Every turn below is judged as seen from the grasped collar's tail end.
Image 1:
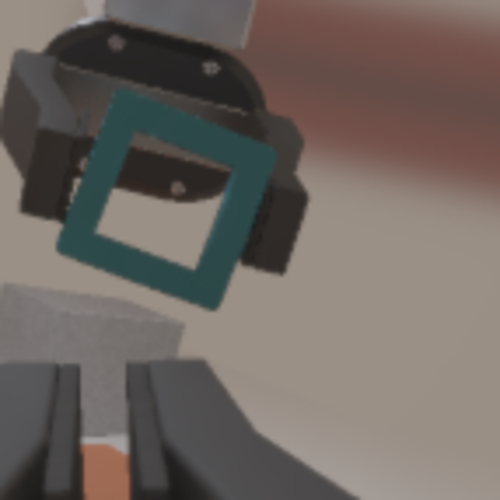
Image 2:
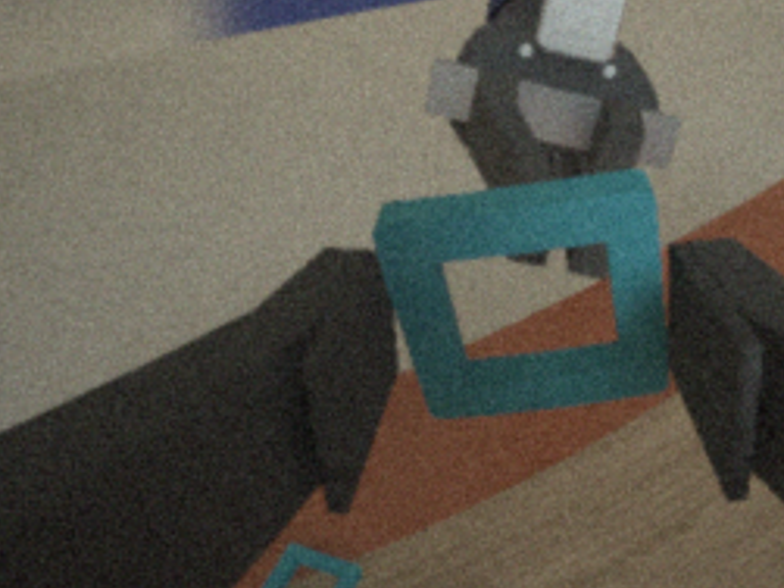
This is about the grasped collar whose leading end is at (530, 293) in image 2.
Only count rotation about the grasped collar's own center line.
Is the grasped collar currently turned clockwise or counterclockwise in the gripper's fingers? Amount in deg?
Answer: counterclockwise, 7 degrees

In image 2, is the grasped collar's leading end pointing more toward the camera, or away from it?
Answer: away

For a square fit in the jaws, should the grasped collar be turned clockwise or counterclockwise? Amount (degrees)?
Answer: clockwise, 7 degrees
